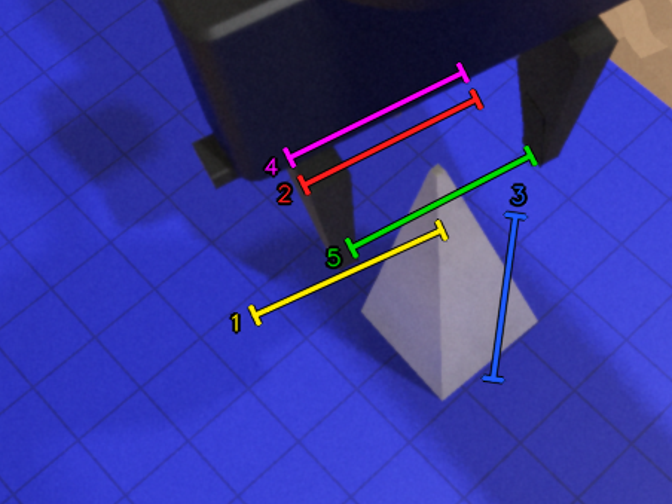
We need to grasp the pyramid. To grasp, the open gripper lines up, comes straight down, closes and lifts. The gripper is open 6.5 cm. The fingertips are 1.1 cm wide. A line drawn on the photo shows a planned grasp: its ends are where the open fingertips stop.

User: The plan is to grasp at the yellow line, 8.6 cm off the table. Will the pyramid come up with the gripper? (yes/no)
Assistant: no
